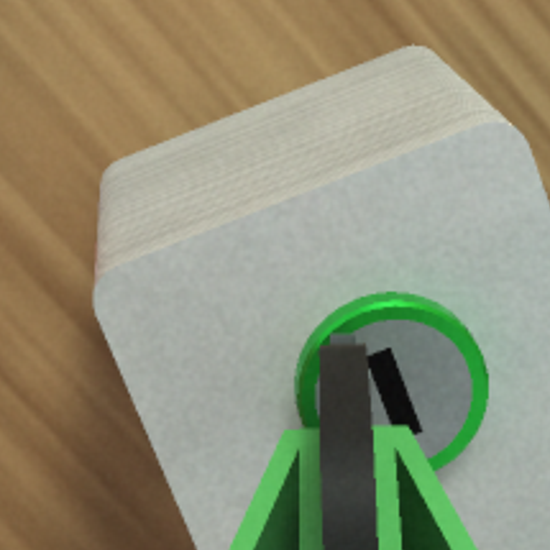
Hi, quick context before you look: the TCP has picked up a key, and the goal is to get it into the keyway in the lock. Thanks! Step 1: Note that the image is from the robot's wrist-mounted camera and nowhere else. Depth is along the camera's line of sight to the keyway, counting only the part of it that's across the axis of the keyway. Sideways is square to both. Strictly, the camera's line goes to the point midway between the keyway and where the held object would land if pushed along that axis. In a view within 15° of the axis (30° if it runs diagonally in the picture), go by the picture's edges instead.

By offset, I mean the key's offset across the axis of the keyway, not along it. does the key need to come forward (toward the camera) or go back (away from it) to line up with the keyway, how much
back, 7.2 mm
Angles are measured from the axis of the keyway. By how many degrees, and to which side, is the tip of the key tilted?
6° to the right
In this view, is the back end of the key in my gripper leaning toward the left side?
Yes
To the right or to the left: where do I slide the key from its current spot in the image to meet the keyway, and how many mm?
To the right, 2.8 mm
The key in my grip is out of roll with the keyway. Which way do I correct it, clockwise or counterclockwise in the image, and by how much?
Counterclockwise, by 18°.
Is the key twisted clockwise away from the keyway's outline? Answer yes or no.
Yes
